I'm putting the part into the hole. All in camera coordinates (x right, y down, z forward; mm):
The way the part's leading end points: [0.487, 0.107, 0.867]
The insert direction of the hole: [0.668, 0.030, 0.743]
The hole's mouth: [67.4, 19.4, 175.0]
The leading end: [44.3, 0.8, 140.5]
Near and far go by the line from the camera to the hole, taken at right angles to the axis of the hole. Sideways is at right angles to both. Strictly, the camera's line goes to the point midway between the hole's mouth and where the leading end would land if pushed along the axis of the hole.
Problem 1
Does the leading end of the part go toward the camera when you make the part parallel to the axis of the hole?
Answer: Yes
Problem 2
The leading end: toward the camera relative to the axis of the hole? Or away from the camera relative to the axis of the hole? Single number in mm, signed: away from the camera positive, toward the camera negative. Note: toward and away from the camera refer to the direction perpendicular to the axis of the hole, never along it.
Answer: -7
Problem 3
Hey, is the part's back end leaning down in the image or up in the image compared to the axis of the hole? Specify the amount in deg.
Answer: 3° up
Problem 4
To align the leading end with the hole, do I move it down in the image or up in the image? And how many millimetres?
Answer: 17 mm down
